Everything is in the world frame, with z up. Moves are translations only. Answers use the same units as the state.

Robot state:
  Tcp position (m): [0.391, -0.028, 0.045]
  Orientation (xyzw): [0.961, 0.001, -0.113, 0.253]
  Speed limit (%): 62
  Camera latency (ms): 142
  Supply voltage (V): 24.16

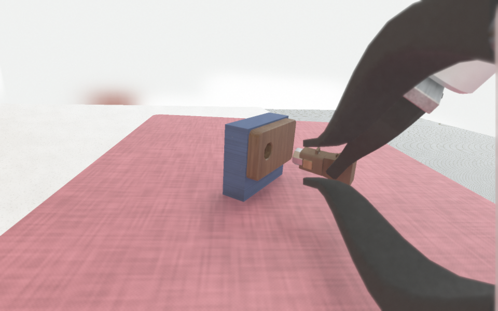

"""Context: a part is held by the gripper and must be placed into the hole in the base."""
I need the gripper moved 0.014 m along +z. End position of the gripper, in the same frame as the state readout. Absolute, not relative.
[0.391, -0.028, 0.059]
